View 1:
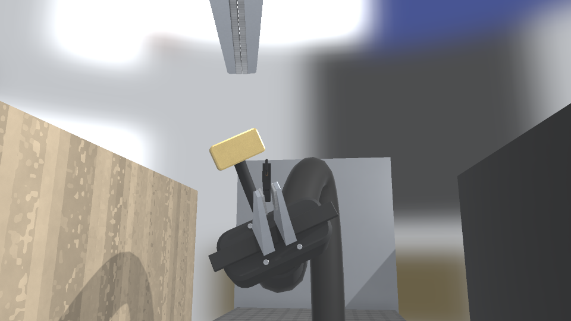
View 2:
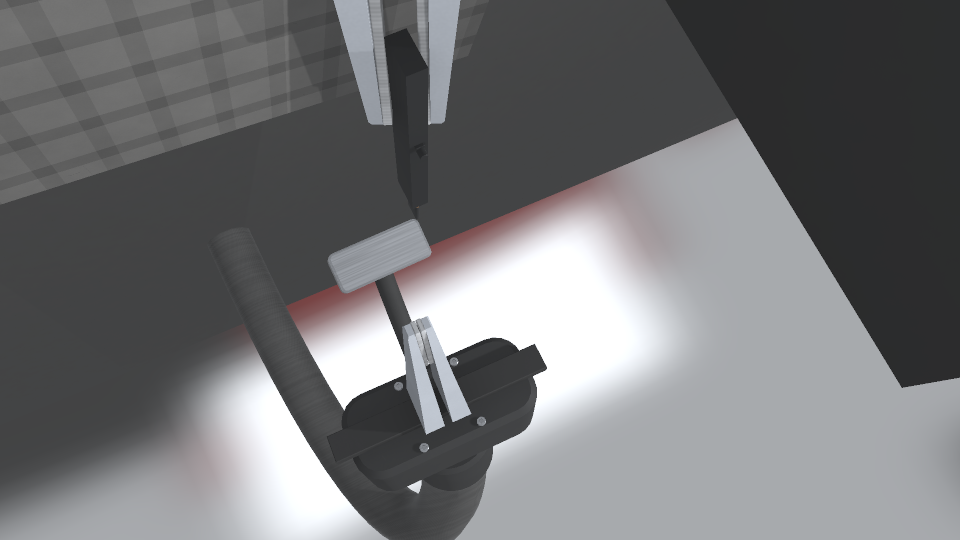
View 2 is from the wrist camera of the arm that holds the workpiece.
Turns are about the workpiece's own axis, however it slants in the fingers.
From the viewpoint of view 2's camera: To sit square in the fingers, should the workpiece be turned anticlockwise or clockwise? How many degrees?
24° clockwise

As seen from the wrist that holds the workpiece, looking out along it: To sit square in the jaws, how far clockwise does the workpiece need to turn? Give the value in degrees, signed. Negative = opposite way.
24

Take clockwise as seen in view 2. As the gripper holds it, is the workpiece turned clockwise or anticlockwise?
Anticlockwise

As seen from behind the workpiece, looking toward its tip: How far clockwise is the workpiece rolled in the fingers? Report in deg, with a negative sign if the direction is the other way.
-24
